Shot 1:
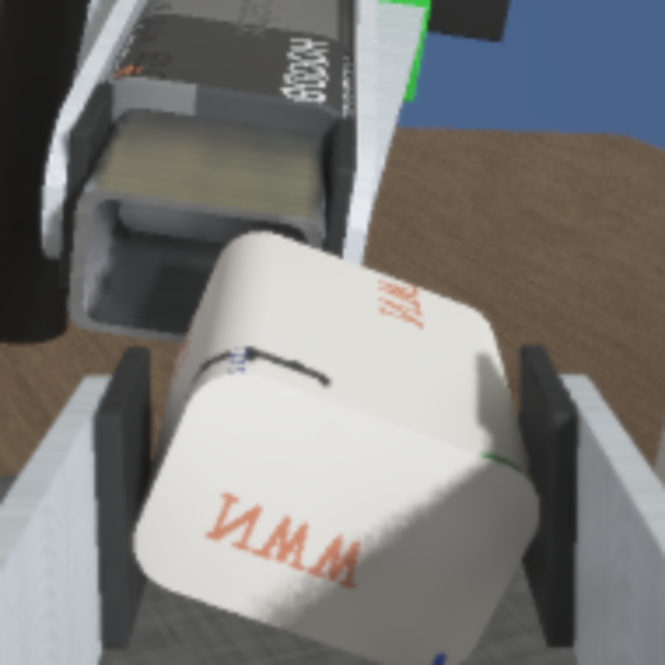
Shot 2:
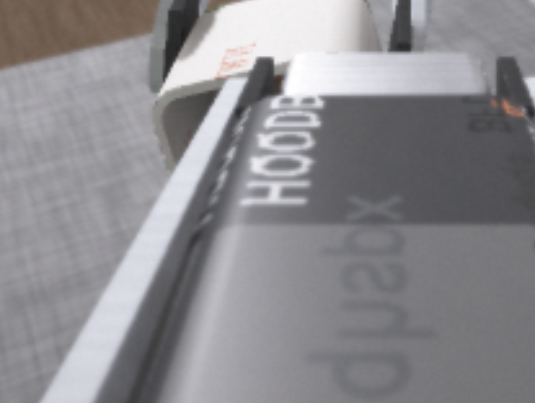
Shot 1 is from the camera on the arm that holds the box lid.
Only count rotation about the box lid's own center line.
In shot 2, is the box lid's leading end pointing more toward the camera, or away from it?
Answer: Toward

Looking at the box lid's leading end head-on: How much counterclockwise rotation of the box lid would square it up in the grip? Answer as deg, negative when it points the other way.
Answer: -23

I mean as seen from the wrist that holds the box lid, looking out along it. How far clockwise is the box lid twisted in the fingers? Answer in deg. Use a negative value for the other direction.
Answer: 23
